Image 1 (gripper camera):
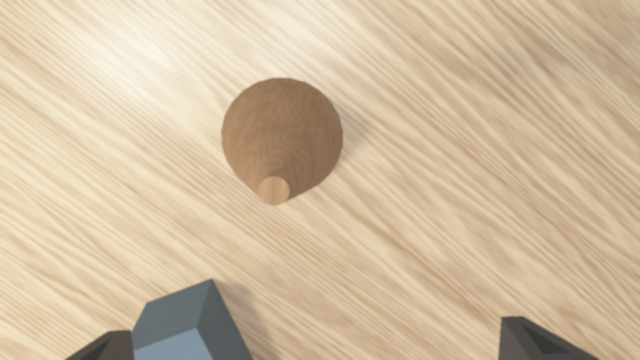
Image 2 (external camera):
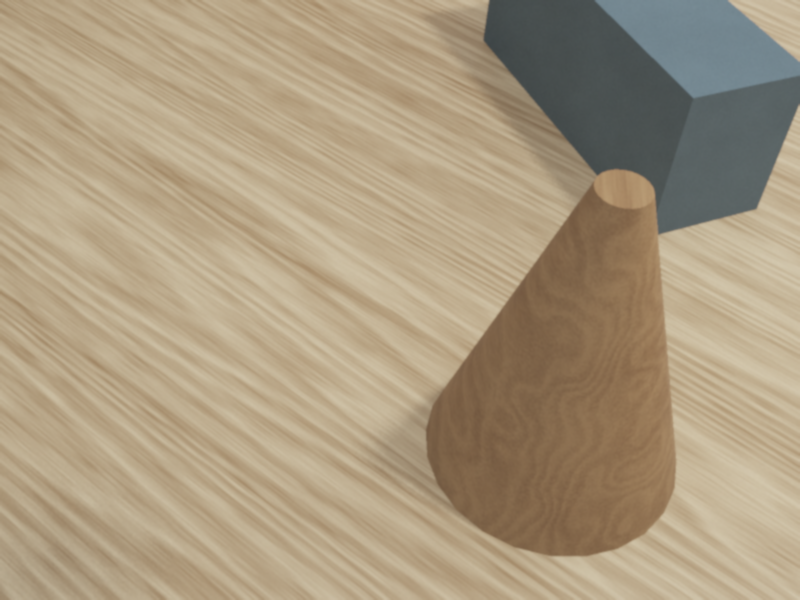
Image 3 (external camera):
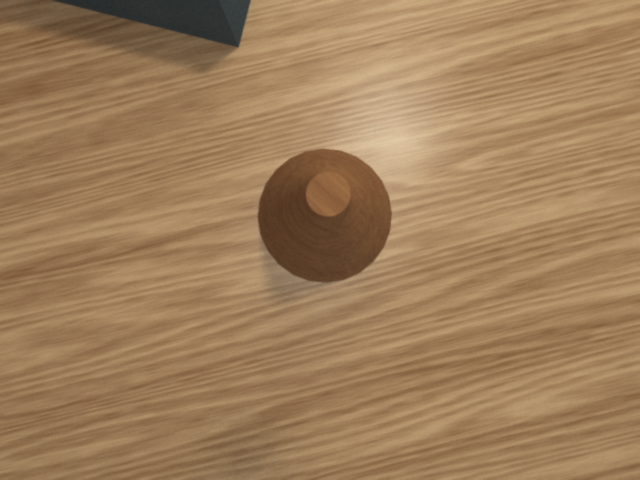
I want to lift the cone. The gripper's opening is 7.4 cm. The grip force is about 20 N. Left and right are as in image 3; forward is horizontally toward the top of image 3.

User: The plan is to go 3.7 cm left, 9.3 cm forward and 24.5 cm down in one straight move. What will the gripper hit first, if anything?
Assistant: Nothing
